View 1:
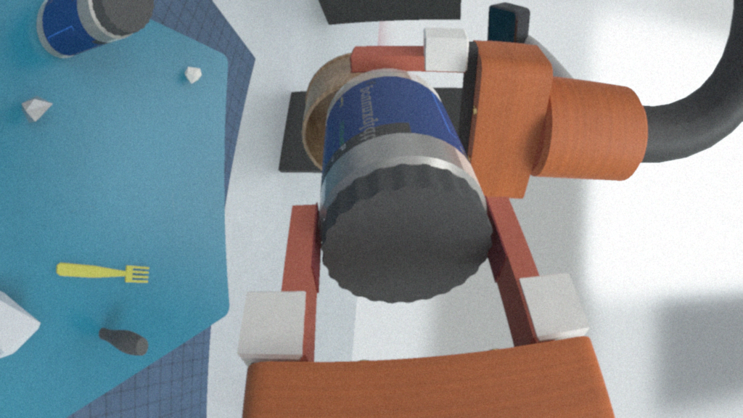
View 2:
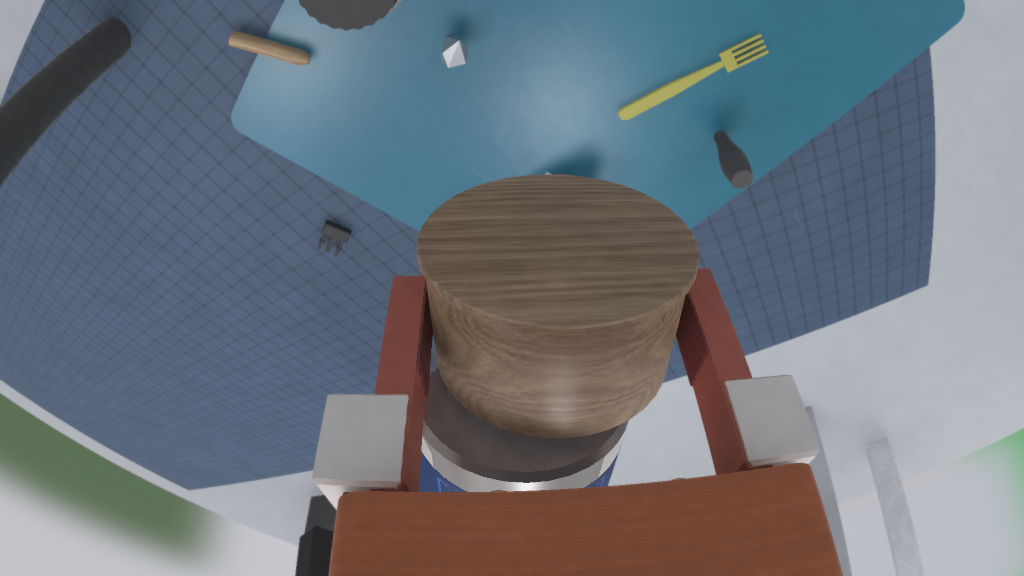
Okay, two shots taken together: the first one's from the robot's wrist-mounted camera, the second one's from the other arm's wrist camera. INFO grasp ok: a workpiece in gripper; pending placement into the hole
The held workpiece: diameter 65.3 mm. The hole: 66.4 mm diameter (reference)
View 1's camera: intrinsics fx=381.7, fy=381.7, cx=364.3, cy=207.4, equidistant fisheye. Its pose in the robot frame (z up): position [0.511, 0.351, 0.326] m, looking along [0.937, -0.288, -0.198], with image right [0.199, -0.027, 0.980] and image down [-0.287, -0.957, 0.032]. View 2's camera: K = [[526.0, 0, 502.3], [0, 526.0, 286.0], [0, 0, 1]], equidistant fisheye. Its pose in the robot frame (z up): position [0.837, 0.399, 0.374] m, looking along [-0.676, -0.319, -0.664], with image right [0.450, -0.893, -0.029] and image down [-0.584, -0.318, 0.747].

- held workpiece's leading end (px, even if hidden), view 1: (385, 122)
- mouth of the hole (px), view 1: (363, 136)
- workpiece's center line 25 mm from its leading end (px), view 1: (390, 146)
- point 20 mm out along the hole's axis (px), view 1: (364, 157)
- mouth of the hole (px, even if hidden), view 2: (552, 346)
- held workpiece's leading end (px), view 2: (521, 384)
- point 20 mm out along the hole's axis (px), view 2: (549, 389)
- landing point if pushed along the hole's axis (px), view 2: (521, 378)
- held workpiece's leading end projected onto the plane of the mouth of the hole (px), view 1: (385, 119)
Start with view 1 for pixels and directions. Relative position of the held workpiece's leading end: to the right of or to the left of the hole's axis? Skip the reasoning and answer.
right
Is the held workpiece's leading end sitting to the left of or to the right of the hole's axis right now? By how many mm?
13.4 mm right
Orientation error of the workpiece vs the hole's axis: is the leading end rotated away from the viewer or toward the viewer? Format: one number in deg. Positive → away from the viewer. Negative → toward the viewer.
2.6
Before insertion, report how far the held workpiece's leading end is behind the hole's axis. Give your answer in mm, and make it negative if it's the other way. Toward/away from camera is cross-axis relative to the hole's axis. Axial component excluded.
-9.6
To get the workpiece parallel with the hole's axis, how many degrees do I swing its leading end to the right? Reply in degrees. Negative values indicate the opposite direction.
0.7
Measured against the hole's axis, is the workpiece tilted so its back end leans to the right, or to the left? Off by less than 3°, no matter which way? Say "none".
none
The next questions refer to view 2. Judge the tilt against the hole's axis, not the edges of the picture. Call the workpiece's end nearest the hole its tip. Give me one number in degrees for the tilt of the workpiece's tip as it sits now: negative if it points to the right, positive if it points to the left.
-2.6°
